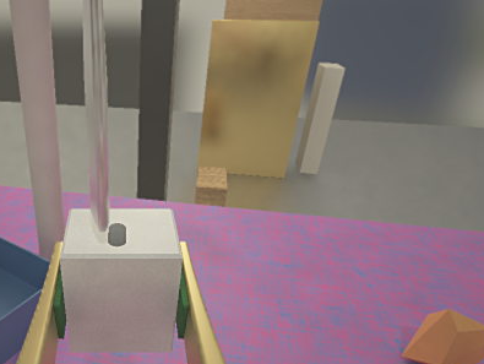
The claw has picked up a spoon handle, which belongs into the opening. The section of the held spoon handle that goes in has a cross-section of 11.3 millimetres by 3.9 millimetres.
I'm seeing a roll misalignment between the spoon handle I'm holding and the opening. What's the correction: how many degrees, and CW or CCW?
19° CW

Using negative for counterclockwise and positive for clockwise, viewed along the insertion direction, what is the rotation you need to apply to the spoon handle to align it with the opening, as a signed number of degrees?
+19°

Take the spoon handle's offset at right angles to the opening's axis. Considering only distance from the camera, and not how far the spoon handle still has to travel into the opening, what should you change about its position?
Move it farther from the camera

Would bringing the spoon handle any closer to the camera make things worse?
Yes

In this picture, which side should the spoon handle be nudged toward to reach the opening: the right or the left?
It should be nudged toward the right.

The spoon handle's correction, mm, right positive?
5.5 mm
